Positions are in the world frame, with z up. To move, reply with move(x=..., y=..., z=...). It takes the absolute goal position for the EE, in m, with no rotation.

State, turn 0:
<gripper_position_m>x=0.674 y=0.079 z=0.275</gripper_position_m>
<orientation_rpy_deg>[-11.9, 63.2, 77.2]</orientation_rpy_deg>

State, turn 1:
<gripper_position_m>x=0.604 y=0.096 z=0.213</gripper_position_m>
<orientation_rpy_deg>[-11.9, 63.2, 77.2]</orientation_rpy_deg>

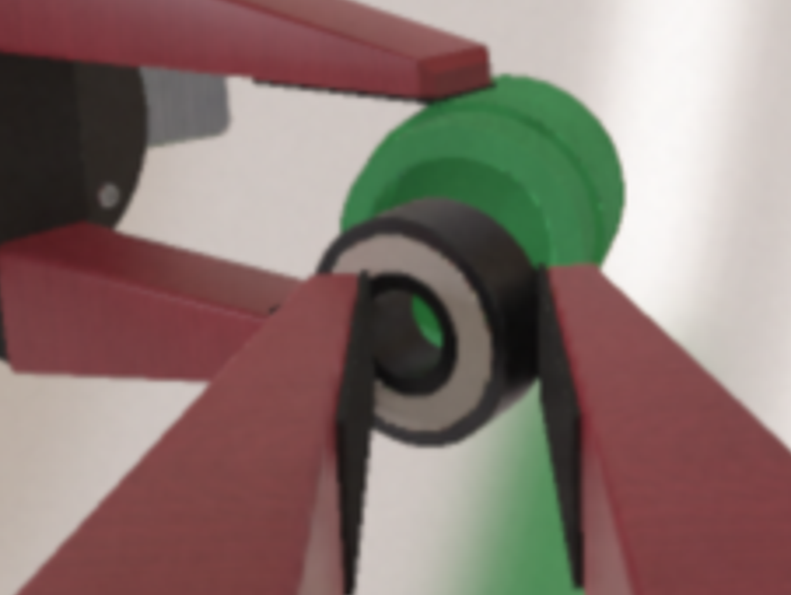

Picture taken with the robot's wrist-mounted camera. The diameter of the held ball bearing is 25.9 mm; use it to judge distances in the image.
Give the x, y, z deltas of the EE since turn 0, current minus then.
x=-0.070 y=0.017 z=-0.062
